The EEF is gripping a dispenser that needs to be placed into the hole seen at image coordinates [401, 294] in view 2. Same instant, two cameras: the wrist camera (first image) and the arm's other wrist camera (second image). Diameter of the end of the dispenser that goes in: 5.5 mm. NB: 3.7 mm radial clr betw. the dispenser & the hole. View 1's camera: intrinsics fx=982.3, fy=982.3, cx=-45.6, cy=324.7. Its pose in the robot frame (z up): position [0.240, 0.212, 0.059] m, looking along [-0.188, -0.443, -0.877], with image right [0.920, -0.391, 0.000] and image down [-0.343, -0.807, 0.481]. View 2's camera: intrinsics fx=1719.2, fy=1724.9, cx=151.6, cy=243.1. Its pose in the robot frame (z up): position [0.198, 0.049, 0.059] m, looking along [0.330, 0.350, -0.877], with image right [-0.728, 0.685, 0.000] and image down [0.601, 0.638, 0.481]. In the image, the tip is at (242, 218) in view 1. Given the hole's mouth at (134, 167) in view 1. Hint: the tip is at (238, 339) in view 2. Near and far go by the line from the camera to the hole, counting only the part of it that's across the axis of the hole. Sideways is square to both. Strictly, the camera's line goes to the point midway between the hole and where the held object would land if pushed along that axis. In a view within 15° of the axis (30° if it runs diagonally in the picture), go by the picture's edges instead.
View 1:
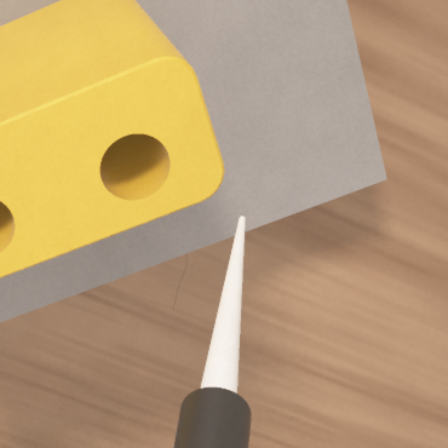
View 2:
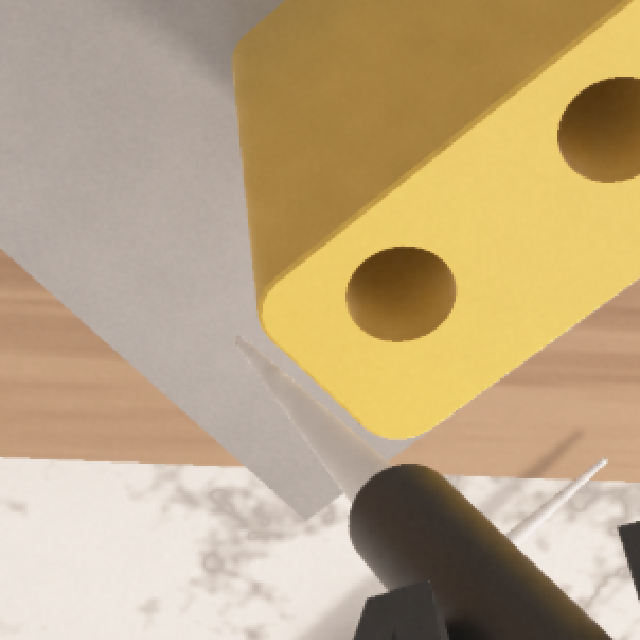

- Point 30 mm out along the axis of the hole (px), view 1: (165, 232)
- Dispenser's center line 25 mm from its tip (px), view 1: (231, 299)
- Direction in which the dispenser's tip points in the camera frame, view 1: [0.29, -0.60, 0.75]
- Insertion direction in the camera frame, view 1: [0.00, -0.48, 0.88]
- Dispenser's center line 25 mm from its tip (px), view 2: (305, 411)
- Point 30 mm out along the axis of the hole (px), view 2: (438, 445)
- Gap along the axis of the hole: 9.3 mm
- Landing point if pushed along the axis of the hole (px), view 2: (234, 297)
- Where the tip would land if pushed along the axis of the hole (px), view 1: (229, 199)
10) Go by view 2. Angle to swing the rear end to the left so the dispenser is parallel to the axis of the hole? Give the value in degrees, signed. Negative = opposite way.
15
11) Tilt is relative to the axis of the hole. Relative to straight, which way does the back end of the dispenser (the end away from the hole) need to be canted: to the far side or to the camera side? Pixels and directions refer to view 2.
Far side
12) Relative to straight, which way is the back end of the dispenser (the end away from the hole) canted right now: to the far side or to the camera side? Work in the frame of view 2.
Camera side
